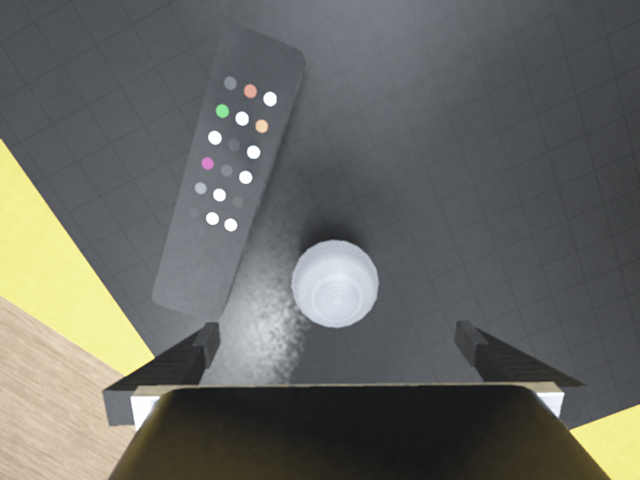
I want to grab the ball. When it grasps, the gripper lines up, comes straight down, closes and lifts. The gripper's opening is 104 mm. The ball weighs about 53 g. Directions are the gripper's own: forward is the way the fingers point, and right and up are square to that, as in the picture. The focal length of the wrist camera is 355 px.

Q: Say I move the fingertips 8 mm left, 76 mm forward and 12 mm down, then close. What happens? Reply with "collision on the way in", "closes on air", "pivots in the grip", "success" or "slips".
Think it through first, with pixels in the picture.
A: Open fingertips: (239, 288) and (397, 287)
Their height above the table: 25 mm
Way in: clear.
The fingers overlap it by 31 mm from their tips.
Width at the pads: 54 mm
Once gripped, the pads press on it head-on.
Weight: about 53 g
Center of mass: (334, 283), 5 mm horizontally from the middle of where it's gripped
The pads can hold that.
Answer: success
